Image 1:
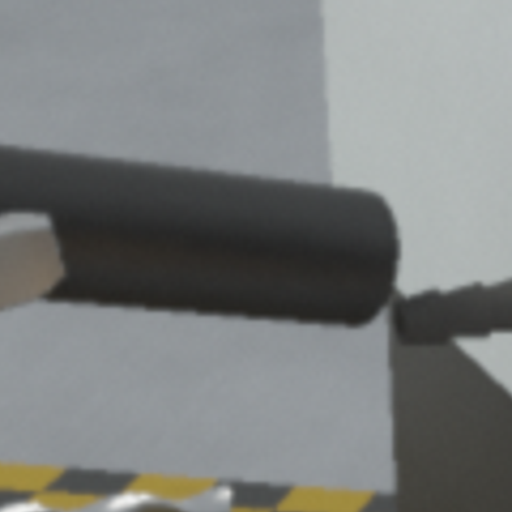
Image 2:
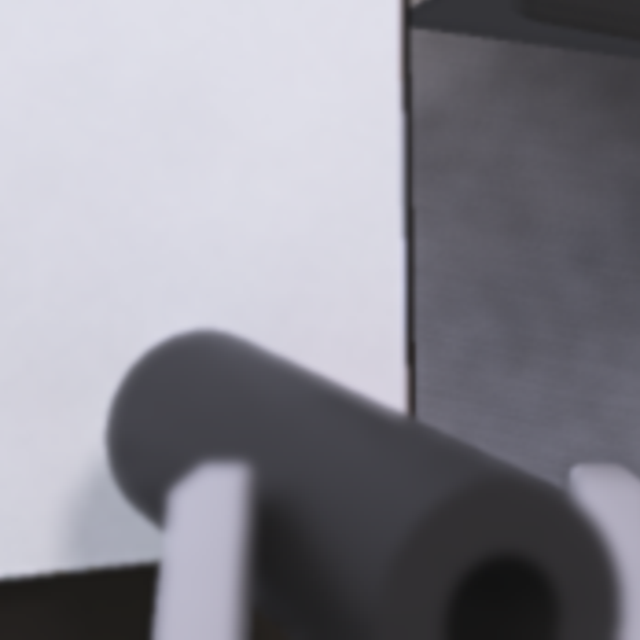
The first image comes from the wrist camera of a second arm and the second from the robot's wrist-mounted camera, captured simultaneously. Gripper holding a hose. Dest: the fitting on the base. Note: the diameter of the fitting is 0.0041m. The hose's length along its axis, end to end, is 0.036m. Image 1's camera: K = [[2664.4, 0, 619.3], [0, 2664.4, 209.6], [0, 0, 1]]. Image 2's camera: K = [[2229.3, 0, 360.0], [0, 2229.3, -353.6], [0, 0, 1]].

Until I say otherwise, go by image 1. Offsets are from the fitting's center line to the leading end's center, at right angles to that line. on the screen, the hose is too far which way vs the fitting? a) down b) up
b
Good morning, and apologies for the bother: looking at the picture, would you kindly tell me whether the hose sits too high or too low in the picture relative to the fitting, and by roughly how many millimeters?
Too high, by 4.7 mm
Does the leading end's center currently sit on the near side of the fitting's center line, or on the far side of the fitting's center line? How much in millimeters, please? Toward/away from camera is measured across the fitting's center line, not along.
Far side, 0.3 mm
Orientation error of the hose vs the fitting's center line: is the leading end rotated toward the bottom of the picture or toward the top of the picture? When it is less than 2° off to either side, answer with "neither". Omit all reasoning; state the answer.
Down
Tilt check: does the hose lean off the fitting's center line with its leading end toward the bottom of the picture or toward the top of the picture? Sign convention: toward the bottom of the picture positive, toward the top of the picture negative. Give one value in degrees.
11
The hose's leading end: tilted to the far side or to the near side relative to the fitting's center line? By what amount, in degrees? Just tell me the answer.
Far side, 18°
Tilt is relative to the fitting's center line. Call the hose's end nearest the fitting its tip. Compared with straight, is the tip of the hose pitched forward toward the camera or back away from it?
The tip is pitched back away from the camera.
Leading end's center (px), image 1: (364, 259)
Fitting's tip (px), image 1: (399, 322)
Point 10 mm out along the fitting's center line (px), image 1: (258, 343)
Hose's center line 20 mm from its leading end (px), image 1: (103, 231)
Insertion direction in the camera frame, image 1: [0.92, -0.13, 0.36]
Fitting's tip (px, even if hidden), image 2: (232, 485)
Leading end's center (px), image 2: (197, 428)
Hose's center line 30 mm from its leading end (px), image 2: (436, 578)
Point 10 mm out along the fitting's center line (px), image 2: (255, 599)
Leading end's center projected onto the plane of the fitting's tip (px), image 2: (194, 410)
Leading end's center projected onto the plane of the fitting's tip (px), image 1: (388, 255)
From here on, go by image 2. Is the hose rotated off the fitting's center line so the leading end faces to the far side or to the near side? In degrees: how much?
Far side, 15°
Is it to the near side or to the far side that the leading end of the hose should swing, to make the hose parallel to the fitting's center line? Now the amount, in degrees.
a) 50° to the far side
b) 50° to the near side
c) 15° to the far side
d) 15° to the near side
d
